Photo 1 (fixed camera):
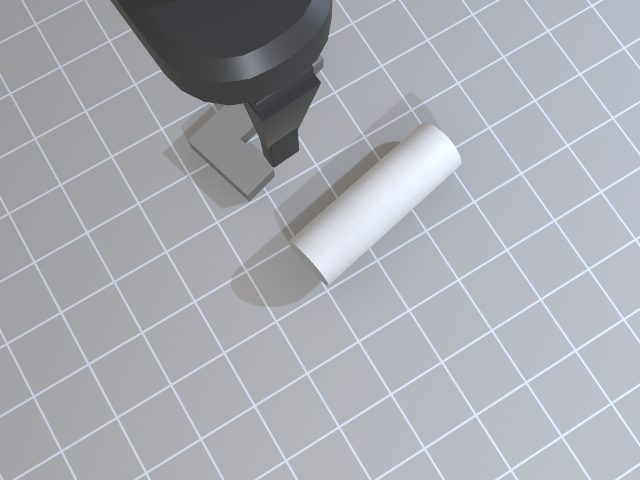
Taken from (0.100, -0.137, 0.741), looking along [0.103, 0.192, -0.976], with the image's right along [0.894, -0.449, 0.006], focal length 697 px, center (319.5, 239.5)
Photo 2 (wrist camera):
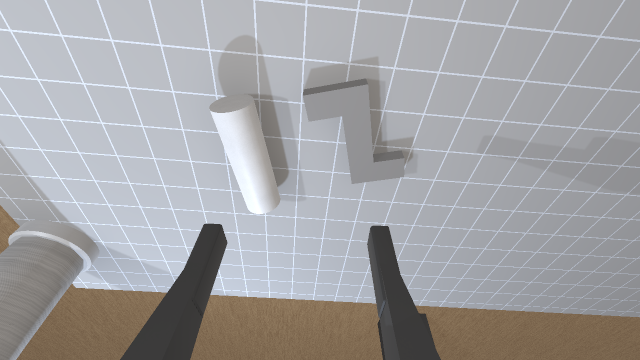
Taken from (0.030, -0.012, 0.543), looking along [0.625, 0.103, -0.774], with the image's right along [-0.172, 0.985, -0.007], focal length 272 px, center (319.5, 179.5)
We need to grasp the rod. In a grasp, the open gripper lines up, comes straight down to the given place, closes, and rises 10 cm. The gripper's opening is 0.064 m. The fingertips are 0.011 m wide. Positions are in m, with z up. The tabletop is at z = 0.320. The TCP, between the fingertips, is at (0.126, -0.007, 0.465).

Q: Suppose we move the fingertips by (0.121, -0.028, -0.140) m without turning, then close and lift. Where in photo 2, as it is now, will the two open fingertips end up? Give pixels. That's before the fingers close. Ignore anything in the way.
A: (239, 201) and (296, 202)

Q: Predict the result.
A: The fingers miss it, and close on air.
